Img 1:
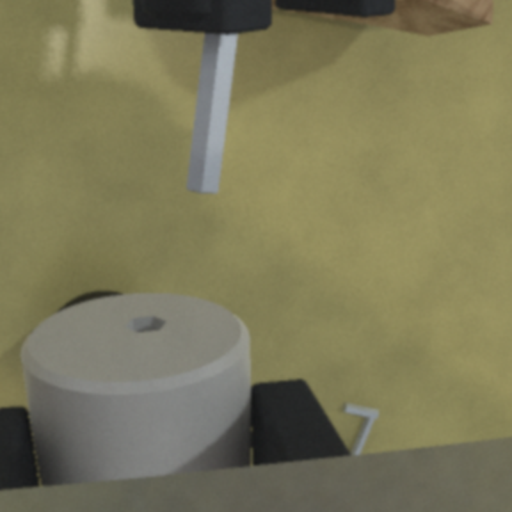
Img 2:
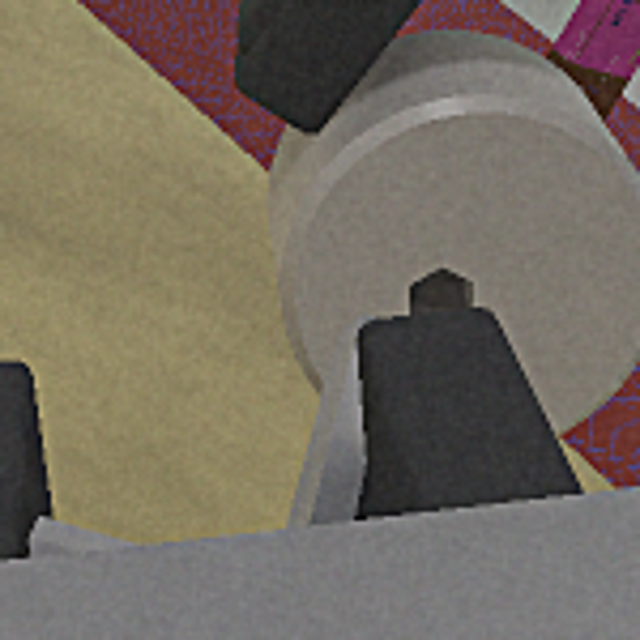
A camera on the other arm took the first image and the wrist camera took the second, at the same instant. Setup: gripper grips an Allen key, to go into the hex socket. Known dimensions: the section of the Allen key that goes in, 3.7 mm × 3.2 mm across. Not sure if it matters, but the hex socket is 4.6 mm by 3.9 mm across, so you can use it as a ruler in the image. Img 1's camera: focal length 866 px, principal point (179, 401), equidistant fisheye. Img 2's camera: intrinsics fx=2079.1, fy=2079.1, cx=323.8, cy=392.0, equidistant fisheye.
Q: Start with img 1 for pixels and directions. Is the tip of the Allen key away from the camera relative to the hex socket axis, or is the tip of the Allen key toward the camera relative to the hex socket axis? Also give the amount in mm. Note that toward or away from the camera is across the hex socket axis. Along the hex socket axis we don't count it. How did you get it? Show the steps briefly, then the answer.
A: Img 1: tip at (202, 191), hex socket at (145, 324)
Img 2: tip at (371, 342), hex socket at (441, 301)
Let g be the gap along the axis, d the offset away from img 1's camera, and s the offset to the right in img 1
s ≈ 6.6 mm
In img 1 it looks 13.0 mm out along the axis: 0.92 g + 0.4 d - 0.02 s = 13.0
In img 2 it looks -4.3 mm across the axis (right is positive): -0.84 d - 0.54 s = -4.3
Solving: g = 13.9 mm, d = 0.9 mm
Final answer: away, 0.9 mm

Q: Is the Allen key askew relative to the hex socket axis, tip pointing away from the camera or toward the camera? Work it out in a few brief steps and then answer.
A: If it were straight, the Allen key would be seen about 75° from end-on
It's seen about 80° from end-on
Its rear end leans 80 - 75 = 5° away from the camera, so its tip points toward the camera
Final answer: toward

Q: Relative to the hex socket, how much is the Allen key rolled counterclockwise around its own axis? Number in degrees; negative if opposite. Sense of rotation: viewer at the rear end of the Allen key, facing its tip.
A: 15

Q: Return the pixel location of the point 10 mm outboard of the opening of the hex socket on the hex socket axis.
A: (139, 234)

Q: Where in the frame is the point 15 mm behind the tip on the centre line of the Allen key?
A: (220, 44)

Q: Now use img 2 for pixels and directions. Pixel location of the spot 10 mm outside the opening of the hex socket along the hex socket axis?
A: (464, 368)

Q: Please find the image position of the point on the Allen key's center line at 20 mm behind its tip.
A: (334, 503)

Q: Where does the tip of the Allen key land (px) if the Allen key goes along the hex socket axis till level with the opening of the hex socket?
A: (348, 250)

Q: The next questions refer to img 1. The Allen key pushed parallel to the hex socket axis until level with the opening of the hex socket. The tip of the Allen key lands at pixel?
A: (207, 317)

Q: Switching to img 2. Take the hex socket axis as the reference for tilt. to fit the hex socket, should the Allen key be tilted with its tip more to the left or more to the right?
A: left

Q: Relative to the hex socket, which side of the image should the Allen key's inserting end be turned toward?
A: Left
